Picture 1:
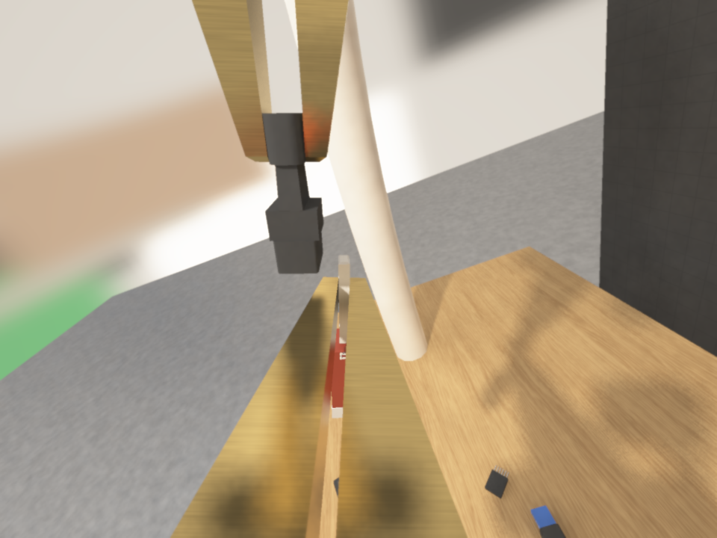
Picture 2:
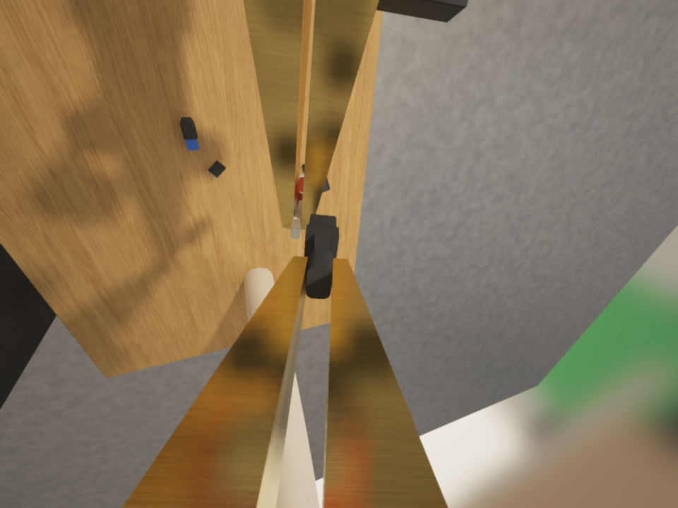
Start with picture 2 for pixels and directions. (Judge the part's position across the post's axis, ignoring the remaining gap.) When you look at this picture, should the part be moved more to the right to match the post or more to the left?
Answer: left

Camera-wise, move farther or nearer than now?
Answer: Farther

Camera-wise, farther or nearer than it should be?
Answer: Nearer

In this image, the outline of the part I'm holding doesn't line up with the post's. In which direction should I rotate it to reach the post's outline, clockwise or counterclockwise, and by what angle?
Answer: Counterclockwise, 3°.

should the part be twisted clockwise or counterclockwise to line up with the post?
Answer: counterclockwise

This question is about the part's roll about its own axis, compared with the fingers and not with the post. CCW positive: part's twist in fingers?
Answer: -3°

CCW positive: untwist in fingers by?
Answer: +3°

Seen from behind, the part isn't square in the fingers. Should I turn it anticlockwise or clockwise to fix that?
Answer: anticlockwise

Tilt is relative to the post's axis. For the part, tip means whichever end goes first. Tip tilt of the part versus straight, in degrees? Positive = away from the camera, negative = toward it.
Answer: +2°

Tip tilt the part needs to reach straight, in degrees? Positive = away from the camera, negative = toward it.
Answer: -2°
